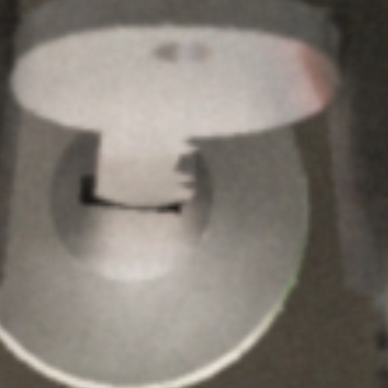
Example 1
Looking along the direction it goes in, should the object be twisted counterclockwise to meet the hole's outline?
No.
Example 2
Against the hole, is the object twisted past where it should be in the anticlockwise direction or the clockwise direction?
anticlockwise
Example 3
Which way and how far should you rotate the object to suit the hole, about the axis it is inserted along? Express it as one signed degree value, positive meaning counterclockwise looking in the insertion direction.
-5.0°
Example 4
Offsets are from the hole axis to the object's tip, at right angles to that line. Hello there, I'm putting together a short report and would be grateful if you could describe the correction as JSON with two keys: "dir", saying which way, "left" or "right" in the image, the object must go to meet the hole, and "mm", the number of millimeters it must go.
{"dir": "left", "mm": 1.0}
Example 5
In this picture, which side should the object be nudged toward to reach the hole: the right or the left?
It should be nudged toward the left.
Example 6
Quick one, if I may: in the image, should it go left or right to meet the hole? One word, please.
left
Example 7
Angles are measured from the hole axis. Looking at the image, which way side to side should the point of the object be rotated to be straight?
Right
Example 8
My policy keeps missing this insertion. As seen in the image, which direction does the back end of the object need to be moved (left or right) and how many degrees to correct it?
Left, 3.7 degrees
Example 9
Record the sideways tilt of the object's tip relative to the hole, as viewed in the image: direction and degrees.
Left, 3.7°
